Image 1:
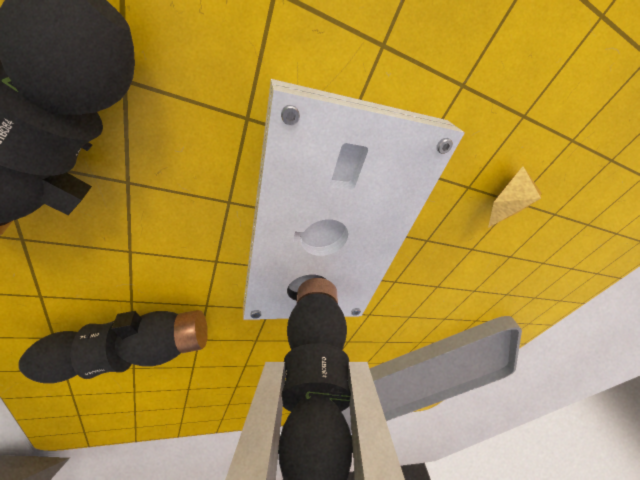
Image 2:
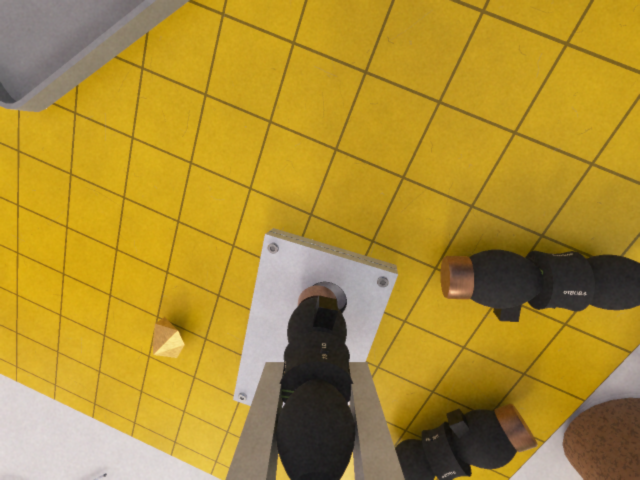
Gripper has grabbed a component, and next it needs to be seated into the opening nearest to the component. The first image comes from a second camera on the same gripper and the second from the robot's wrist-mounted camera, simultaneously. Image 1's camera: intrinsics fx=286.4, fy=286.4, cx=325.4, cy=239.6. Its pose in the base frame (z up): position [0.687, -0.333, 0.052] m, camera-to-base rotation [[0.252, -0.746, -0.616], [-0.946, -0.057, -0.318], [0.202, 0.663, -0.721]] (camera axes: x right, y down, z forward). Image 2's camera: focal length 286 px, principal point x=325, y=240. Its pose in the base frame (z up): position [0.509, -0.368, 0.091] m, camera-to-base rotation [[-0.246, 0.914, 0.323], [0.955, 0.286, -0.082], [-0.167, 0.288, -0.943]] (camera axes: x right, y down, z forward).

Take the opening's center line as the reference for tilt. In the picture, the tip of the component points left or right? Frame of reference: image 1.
right

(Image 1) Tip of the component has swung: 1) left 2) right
2

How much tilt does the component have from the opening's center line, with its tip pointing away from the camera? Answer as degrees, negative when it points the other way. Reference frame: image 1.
7.0

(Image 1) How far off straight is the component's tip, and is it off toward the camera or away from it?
7.0°, away from the camera

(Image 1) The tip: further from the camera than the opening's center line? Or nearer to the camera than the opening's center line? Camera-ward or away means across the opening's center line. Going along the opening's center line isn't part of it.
Further

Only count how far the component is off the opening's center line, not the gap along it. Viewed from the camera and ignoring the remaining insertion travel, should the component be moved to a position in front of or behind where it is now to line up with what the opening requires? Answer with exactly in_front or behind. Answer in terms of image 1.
in_front
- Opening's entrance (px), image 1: x=308, y=288
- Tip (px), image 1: x=317, y=291
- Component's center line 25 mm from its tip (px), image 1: x=316, y=336
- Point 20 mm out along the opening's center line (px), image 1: x=315, y=325
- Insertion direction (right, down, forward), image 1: [-0.20, -0.66, 0.72]
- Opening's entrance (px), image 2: x=326, y=300
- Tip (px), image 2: x=317, y=301
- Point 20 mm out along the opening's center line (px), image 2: x=318, y=323
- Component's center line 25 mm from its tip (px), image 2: x=317, y=336
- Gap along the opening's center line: 0.21 cm
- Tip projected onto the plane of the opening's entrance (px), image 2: x=318, y=299
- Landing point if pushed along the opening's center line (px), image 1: x=316, y=288

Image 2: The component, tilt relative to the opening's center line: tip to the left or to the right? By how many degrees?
12.1° left

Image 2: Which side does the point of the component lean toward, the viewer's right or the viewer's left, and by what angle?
The viewer's left, 12.1°

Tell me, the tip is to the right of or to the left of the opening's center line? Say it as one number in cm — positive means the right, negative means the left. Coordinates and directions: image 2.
-0.40
